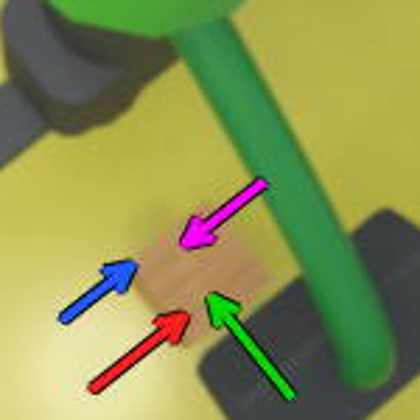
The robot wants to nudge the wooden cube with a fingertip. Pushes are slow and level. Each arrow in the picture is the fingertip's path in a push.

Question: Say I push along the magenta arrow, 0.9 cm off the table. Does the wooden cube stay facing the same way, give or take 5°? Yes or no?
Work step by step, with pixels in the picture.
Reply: The push goes from (261, 183) to (186, 243).
In the picture, it goes mostly left.
The center of mass is at (195, 276).
The push's line passes above the center of mass.
Pushing left, above the center of mass, turns it counterclockwise.
Answer: No
